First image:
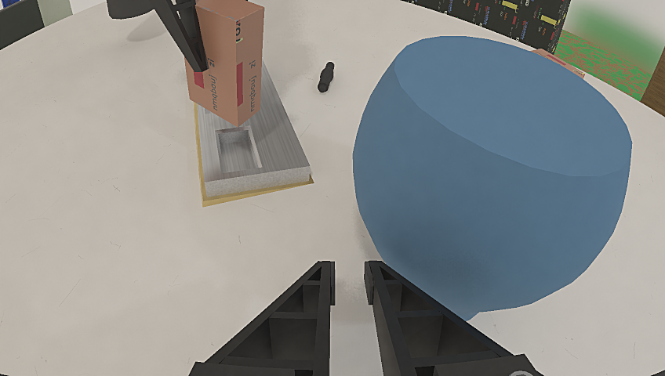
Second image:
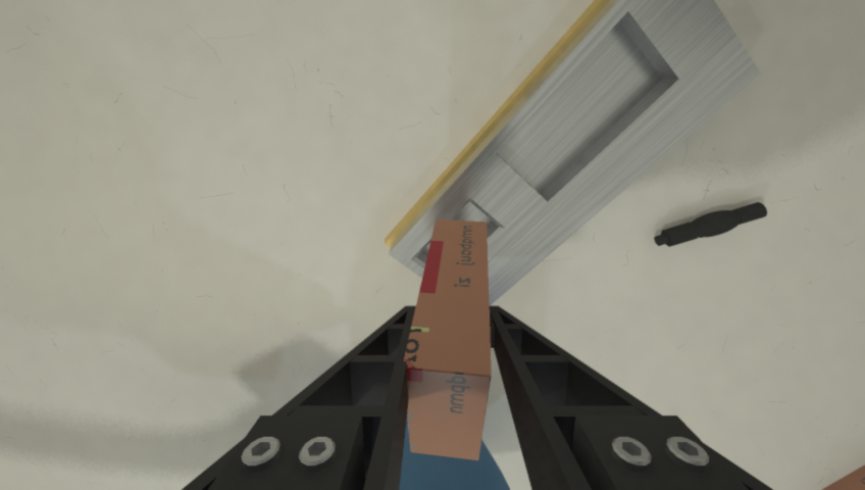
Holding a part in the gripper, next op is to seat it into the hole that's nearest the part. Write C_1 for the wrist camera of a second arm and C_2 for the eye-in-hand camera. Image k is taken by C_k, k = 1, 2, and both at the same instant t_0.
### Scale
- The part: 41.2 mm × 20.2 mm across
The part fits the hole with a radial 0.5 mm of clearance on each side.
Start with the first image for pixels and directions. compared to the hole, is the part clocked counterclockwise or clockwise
counterclockwise
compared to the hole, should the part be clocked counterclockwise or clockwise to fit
clockwise
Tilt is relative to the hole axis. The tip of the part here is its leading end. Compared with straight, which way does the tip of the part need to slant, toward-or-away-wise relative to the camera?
Toward the camera
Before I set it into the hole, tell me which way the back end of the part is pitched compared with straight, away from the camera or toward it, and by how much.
Toward the camera by 9°
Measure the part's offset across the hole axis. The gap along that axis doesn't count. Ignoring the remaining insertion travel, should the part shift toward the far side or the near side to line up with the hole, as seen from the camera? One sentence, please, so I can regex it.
It should shift toward the near side.
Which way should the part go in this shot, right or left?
It should go right.
